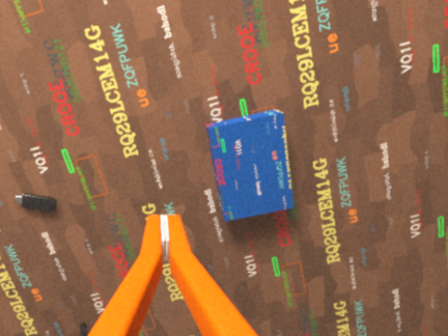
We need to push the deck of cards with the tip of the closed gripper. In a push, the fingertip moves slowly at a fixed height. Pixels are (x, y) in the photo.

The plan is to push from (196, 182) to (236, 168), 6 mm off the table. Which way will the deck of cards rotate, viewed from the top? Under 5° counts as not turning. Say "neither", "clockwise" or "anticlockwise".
neither
